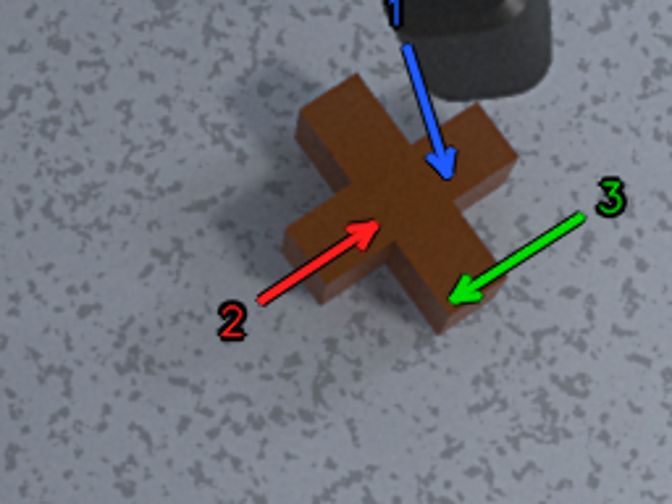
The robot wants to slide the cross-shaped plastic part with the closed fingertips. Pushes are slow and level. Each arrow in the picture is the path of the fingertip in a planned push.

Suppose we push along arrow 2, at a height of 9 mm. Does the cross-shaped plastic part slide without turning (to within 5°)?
Yes.

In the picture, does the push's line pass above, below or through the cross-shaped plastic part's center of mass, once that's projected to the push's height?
Through it

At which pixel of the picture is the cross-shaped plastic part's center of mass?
(397, 205)

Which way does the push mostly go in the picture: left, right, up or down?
right
